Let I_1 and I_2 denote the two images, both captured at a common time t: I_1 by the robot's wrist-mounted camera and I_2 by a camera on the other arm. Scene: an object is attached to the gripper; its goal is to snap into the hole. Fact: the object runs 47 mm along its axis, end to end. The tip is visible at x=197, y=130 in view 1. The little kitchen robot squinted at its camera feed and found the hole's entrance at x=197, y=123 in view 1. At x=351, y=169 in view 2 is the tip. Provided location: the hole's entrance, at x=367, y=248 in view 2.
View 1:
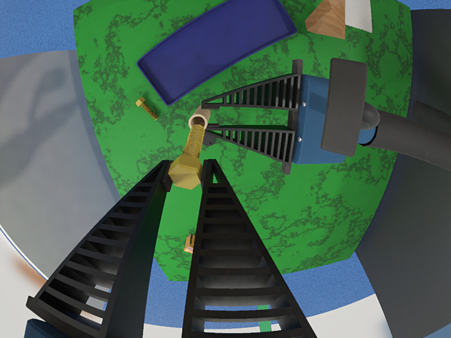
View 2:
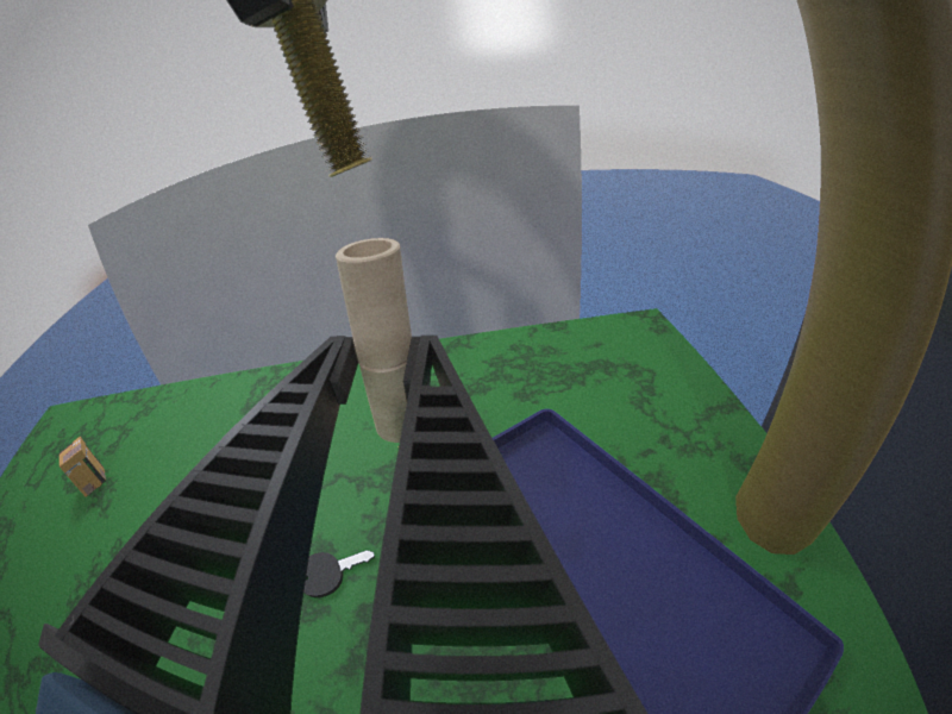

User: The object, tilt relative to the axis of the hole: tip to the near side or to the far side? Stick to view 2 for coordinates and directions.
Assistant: near side
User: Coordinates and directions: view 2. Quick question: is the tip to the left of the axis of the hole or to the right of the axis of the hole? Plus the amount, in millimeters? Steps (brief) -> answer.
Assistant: Tip at x=351, y=169, hole at x=367, y=248
Gap along the axis ≈ 18.6 mm
Pushed straight in, it lands at x=362, y=251
Its miss has a component of 5.1 px left
Scale that way ≈ 4.48 px/mm
Offset = 5.1 / 4.48 = 1.1 mm
So: left, 1.1 mm
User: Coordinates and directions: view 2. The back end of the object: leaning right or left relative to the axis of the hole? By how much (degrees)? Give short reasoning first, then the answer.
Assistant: Tip at x=351, y=169
30 mm back along its center line: x=303, y=41
If it were straight, that would be at x=337, y=28
The difference has a component of 35.4 px left
At about 5.08 px/mm, that's 35.4 / 5.08 = 7.0 mm
Its back end leans asin(7.0 / 30) = 13° that way, so its tip points right
So: left, 13°
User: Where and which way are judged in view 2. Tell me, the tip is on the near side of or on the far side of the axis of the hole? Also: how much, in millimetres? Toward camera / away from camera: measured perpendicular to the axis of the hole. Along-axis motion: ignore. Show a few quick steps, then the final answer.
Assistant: View 2: tip at x=351, y=169, hole at x=367, y=248
View 1: tip at x=197, y=130, hole at x=197, y=123
Let g be the gap along the axis, d the offset away from view 2's camera, and s the offset to the right in view 2
s ≈ -1.1 mm
In view 2 it looks 17.1 mm out along the axis: 0.95 g + 0.31 d = 17.1
In view 1 it looks 2.2 mm across the axis (right is positive): -0.71 d - 0.7 s = 2.2
Solving: g = 18.7 mm, d = -2.0 mm
So: near side, 2.0 mm
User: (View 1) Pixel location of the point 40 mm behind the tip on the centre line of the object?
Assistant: x=187, y=169
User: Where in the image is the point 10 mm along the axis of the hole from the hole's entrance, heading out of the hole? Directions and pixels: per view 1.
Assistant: x=196, y=126
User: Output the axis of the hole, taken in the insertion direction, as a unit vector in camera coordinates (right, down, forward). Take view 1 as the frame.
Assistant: [-0.02, -0.45, 0.89]
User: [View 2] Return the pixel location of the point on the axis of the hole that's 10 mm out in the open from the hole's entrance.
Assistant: x=361, y=205
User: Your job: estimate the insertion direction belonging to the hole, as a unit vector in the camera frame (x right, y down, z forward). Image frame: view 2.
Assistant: [0.03, 0.82, 0.58]
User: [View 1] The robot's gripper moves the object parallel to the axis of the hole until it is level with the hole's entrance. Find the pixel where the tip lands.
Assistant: x=200, y=123
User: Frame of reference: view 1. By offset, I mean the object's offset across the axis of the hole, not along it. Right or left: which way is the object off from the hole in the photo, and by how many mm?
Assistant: Right, 2.1 mm
